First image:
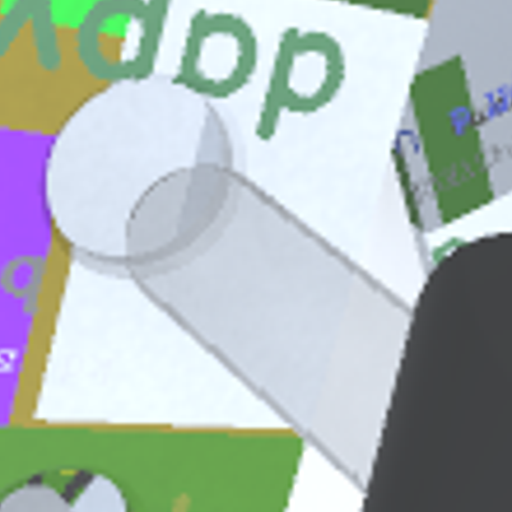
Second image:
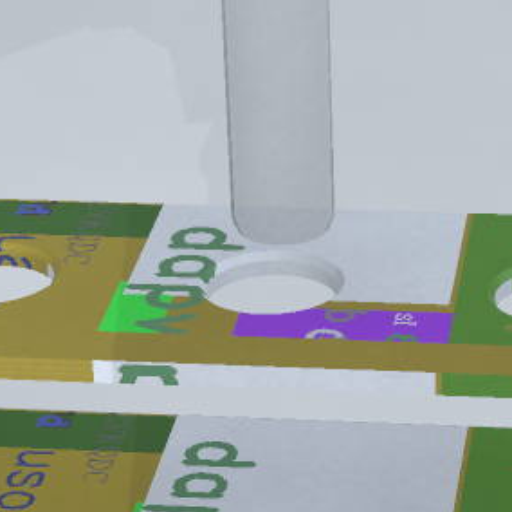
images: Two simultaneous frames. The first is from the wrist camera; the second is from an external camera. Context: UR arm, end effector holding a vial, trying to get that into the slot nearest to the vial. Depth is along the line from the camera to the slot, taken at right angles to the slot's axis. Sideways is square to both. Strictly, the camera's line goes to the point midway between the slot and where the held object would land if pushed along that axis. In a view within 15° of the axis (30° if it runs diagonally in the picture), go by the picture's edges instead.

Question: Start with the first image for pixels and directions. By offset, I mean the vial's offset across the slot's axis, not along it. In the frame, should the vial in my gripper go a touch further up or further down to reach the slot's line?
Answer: up
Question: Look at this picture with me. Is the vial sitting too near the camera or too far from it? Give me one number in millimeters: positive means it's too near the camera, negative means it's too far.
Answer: -1 mm
